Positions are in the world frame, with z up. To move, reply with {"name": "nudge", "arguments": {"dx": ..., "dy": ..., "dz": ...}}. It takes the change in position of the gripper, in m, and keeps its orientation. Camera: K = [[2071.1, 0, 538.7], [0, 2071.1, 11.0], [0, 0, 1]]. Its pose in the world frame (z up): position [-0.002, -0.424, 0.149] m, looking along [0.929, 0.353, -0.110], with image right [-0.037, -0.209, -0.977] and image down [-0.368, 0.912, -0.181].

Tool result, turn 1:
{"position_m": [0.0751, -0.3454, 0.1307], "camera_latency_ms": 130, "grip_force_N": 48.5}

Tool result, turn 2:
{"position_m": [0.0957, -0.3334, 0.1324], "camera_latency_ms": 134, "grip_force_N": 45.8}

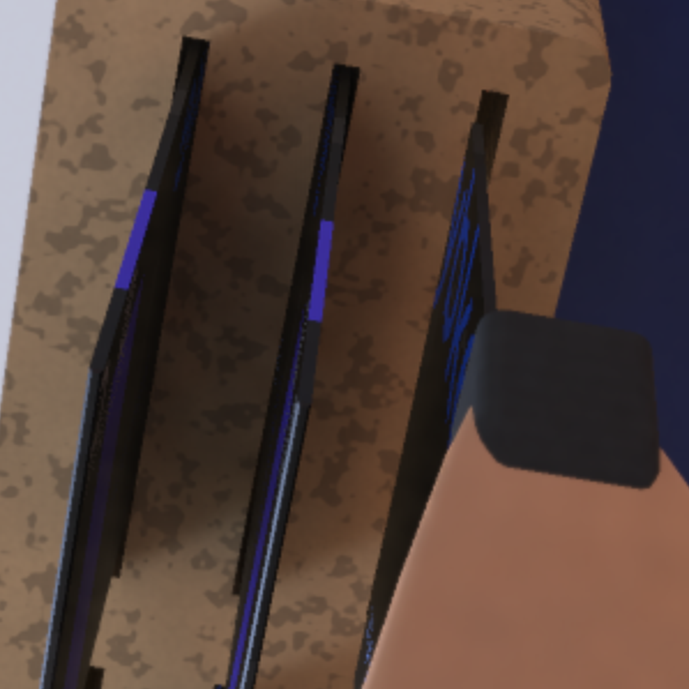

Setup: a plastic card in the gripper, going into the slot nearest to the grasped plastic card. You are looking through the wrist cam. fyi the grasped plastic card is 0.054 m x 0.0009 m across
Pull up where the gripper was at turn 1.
[0.0751, -0.3454, 0.1307]

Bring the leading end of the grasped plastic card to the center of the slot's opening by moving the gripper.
{"name": "nudge", "arguments": {"dx": 0.0074, "dy": 0.0000, "dz": -0.0015}}

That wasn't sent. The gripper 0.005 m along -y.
{"name": "nudge", "arguments": {"dx": 0.0000, "dy": -0.0050, "dz": 0.0000}}

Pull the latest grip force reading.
45.8 N
